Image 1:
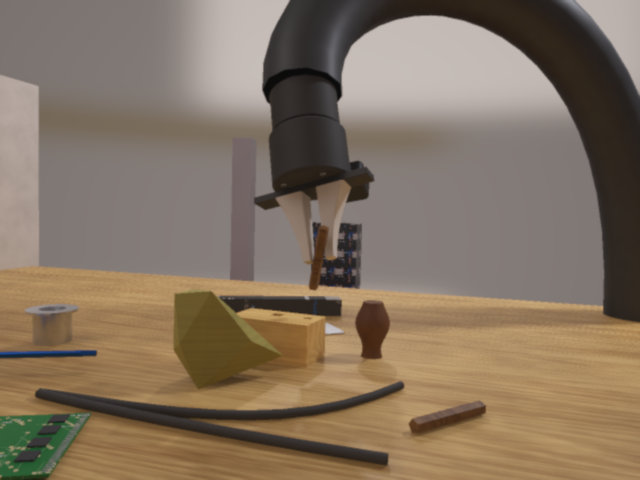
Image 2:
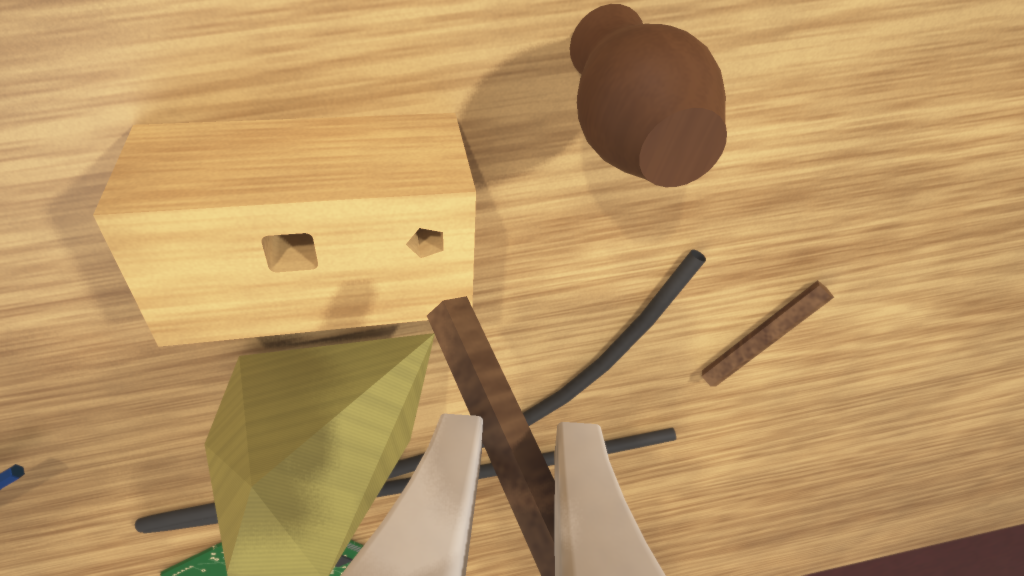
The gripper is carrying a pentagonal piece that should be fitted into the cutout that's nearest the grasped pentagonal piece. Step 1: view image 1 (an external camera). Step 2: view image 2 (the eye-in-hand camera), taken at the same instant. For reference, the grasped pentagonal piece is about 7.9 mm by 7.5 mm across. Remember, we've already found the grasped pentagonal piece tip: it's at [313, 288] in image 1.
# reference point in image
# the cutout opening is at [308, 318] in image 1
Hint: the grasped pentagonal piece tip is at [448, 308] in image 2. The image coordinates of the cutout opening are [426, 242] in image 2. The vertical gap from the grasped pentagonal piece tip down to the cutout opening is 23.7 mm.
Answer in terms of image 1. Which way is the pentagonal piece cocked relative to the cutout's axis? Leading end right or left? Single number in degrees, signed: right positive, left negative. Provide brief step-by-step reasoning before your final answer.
Leading end at [313, 288]
50 mm back along its center line: [323, 232]
If it were straight, that would be at [314, 225]
The difference has a component of 8.2 px right
At about 1.29 px/mm, that's 8.2 / 1.29 = 6.4 mm
Its rear end leans asin(6.4 / 50) = 7° that way, so its leading end points left
So: -7
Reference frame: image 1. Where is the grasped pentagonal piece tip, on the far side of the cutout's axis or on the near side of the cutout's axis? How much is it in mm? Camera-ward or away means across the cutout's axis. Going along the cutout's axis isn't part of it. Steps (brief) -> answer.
Image 1: leading end at [313, 288], cutout at [308, 318]
Image 2: leading end at [448, 308], cutout at [426, 242]
Let g be the gap along the axis, d the offset away from image 1's camera, and s the offset to the right in image 1
s ≈ 3.3 mm
In image 1 it looks 23.9 mm out along the axis: 0.98 g + 0.21 d = 23.9
In image 2 it looks 12.1 mm out along the axis: 0.65 g - 0.72 d - 0.24 s = 12.1
Solving: g = 23.6 mm, d = 3.4 mm
So: 3.4 mm to the far side
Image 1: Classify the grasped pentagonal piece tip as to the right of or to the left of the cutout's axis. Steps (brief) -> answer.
Leading end at [313, 288], cutout at [308, 318]
Gap along the axis ≈ 23.7 mm
Pushed straight in, it lands at [312, 317]
Its miss has a component of 4.1 px right
Scale that way ≈ 1.25 px/mm
Offset = 4.1 / 1.25 = 3.3 mm
So: Right
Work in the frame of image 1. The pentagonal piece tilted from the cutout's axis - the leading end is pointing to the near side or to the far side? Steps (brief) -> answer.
If it were straight, the pentagonal piece would be seen about 81° from end-on
It's seen about 59° from end-on
Its rear end leans 81 - 59 = 22° to the near side, so its leading end points to the far side
So: Far side
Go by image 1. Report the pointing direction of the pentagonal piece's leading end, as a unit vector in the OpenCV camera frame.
[-0.16, 0.89, 0.44]
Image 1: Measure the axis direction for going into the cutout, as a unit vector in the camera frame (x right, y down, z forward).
[-0.03, 1.00, 0.06]
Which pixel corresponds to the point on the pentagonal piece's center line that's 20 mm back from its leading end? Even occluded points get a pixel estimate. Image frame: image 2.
[494, 408]
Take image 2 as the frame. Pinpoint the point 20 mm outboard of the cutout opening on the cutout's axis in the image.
[437, 311]
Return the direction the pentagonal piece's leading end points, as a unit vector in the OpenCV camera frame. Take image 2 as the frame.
[-0.42, -0.82, 0.38]
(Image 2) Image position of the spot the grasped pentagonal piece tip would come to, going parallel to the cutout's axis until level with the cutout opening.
[434, 225]
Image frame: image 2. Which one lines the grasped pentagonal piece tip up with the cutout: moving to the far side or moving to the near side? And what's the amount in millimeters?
4.3 mm to the far side
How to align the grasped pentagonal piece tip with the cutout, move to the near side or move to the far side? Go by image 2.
Far side
